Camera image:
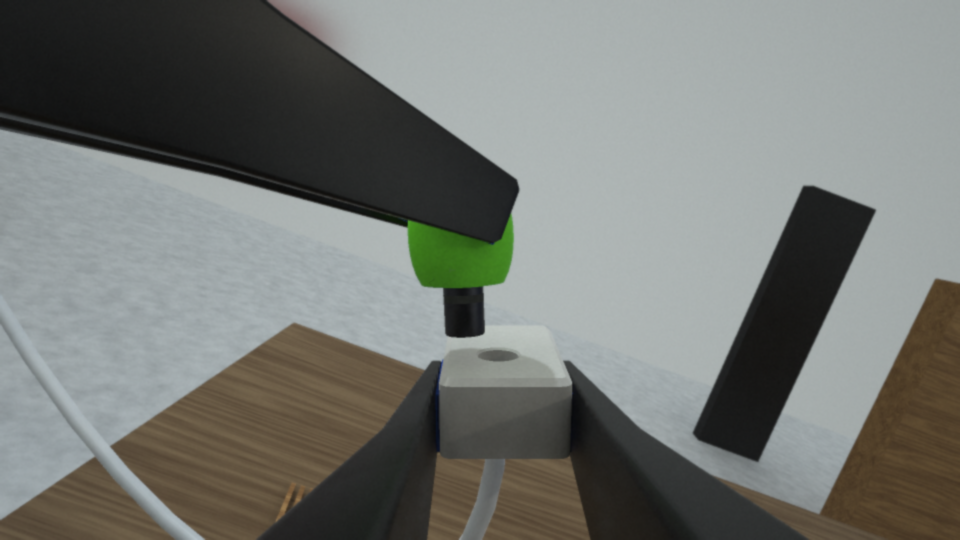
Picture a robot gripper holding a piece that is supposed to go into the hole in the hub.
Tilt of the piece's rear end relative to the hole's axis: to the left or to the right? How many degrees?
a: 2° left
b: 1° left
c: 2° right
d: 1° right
a
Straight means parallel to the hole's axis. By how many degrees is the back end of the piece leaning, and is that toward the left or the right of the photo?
2°, toward the left.
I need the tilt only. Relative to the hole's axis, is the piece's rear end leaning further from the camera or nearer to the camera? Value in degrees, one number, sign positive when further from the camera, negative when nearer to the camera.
6
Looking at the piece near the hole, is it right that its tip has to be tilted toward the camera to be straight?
No
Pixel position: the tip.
(465, 334)
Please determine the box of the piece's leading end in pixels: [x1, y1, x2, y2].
[446, 330, 484, 337]
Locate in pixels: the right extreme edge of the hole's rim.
(518, 354)
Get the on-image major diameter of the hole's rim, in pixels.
40 px
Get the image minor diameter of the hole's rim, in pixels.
13 px
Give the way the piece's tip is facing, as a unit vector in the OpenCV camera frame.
[0.04, 1.00, 0.08]
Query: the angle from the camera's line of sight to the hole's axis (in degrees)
72°
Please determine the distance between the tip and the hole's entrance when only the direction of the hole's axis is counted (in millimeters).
5 mm
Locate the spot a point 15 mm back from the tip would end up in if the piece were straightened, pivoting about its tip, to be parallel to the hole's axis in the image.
(464, 264)
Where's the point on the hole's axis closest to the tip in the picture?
(498, 332)
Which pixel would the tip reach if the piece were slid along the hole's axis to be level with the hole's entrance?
(465, 356)
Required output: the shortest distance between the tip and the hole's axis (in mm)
7 mm
